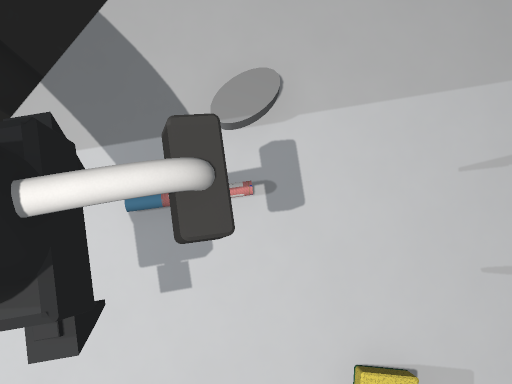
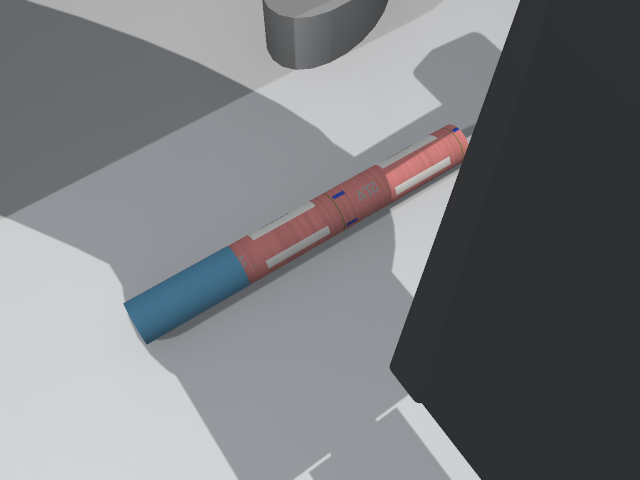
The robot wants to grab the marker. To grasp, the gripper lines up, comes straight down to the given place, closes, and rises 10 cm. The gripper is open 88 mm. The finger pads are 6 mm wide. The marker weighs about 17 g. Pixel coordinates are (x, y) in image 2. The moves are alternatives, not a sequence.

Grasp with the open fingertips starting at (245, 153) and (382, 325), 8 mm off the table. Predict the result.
It's held firmly, and lifts cleanly.

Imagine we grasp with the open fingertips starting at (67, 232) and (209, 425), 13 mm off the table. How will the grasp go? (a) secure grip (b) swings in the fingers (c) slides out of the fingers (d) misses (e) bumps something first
c

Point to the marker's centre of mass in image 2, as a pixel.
(308, 226)
